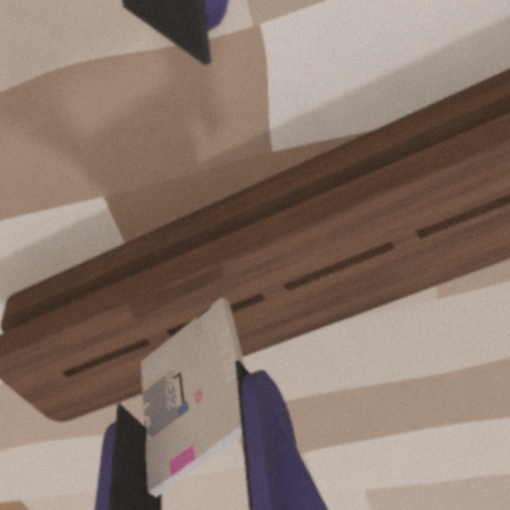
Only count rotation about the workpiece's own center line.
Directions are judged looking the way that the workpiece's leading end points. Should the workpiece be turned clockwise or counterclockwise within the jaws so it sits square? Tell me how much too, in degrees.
13° clockwise
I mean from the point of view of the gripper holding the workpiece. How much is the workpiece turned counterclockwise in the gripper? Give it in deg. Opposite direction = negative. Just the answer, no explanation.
+13
